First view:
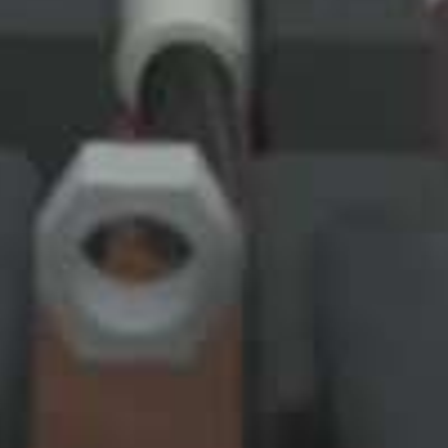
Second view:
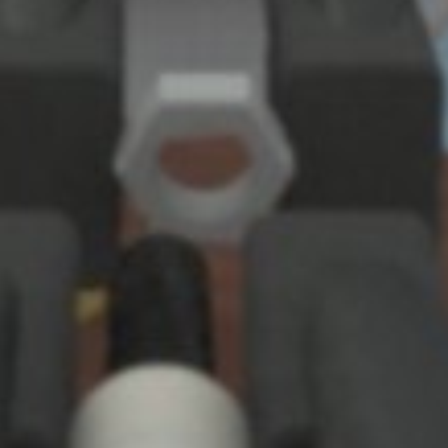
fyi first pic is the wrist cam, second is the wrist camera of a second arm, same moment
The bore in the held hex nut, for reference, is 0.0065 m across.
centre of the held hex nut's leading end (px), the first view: (138, 228)
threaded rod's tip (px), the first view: (188, 220)
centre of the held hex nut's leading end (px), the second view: (204, 173)
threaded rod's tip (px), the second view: (160, 275)
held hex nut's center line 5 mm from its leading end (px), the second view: (204, 145)
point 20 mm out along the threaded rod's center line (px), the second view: (160, 152)
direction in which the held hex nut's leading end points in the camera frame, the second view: [-0.02, 0.24, -0.97]
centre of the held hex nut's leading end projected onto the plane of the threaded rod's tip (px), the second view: (206, 224)
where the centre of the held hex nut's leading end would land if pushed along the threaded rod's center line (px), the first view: (139, 165)
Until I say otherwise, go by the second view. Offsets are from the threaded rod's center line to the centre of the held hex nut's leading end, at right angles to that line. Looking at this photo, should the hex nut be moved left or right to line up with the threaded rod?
It should be moved left.
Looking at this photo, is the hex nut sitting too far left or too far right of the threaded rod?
It's sitting too far right.
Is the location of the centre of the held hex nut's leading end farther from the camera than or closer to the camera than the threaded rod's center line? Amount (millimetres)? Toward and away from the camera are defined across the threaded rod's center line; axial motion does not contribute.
closer, 3 mm
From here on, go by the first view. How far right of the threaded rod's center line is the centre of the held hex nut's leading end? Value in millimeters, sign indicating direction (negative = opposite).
-3
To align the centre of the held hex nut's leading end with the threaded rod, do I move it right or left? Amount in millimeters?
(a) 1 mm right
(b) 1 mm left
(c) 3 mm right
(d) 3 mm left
c
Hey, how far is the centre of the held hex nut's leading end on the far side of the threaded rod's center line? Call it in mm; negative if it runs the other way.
-3
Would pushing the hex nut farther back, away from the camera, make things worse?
No
